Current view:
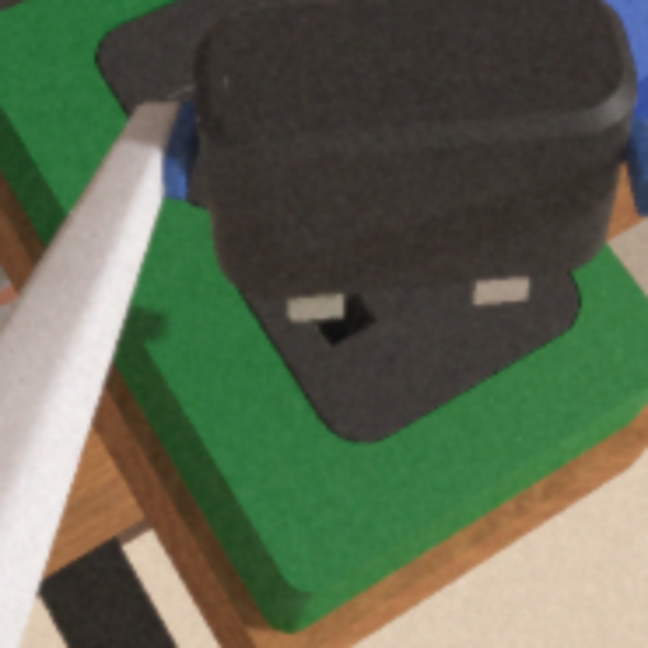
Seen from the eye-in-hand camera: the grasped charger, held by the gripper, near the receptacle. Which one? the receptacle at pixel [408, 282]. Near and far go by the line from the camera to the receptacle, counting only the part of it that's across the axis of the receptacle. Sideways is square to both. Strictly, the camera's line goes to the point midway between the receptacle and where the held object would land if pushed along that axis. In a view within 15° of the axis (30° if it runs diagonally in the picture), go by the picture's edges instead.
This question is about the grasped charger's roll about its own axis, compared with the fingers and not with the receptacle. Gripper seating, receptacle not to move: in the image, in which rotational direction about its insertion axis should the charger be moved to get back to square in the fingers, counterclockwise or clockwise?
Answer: Clockwise

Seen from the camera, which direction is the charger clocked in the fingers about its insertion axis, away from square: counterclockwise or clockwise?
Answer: counterclockwise

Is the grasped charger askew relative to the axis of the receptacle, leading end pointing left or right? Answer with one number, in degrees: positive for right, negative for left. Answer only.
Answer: 10.9

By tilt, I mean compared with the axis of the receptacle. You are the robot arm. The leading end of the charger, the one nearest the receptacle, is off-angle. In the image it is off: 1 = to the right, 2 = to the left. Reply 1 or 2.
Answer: 1

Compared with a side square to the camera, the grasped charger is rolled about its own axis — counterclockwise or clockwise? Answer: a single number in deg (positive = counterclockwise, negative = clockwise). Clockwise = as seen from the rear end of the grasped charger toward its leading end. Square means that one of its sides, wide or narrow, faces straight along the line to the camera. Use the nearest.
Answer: 8.6

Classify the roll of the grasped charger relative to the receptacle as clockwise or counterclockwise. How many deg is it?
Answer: 27.8° clockwise

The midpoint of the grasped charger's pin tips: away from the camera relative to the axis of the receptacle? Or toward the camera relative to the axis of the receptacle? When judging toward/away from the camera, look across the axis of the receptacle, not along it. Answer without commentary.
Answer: toward

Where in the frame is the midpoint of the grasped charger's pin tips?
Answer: (406, 298)

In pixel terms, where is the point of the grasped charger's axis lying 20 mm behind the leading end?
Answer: (409, 205)

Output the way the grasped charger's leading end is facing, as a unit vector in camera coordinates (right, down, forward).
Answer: [0.00, 0.63, 0.78]

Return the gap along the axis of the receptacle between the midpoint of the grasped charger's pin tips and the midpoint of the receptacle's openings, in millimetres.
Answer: 30.6

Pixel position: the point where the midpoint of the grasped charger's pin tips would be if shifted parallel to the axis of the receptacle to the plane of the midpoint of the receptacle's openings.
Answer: (366, 390)

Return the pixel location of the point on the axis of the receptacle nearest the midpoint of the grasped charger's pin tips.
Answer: (451, 181)
